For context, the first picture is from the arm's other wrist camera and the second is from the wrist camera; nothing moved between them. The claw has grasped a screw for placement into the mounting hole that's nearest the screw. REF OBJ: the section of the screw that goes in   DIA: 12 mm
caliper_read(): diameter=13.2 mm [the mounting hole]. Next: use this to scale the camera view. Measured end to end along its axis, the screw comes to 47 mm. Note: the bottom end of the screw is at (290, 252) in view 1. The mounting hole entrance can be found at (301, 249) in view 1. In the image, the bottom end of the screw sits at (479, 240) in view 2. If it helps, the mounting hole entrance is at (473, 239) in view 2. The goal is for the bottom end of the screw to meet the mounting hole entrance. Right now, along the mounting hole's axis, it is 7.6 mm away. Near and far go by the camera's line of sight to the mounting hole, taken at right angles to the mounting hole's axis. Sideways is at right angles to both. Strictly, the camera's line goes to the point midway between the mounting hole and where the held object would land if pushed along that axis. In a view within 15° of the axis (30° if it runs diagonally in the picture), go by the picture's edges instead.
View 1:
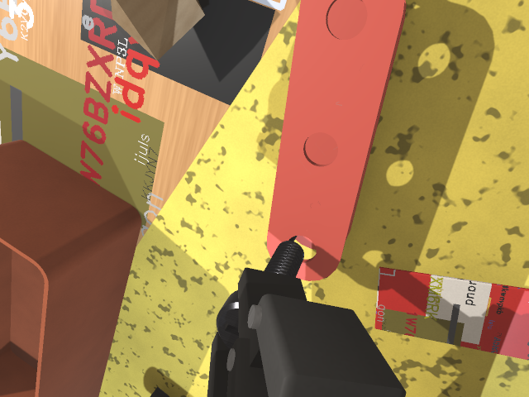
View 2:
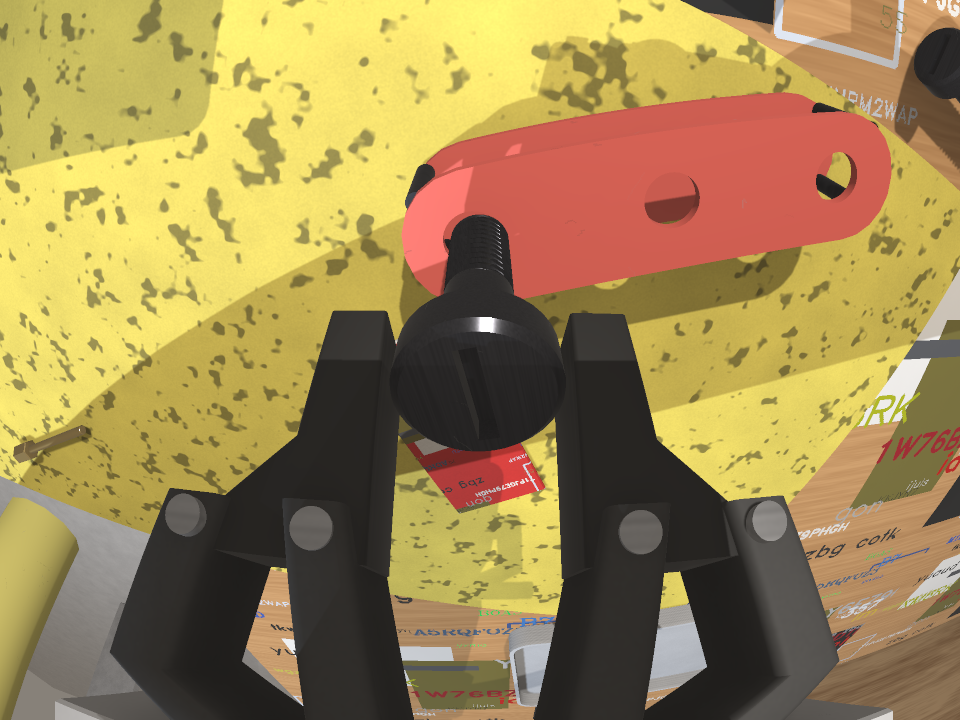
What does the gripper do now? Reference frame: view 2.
Swing the screw's tail end 2° to the near side, pivoting on its tip. Shift the screw 1 mm left and 3 mm to the far side. Then slide it straight in.
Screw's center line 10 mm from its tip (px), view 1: (283, 266)
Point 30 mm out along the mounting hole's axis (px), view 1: (278, 290)
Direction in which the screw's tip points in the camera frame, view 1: [0.32, -0.39, 0.86]
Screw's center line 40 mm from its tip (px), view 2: (477, 364)
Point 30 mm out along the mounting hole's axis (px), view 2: (473, 308)
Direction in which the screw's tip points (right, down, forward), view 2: [0.00, -0.61, 0.79]
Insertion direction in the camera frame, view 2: [-0.01, -0.58, 0.81]
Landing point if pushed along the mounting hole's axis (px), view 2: (479, 226)
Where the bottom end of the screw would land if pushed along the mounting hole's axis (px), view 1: (295, 243)

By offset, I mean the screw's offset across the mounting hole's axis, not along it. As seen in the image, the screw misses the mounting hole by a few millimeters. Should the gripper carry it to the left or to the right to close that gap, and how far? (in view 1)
To the right, 3 mm

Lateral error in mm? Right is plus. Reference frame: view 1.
-3 mm
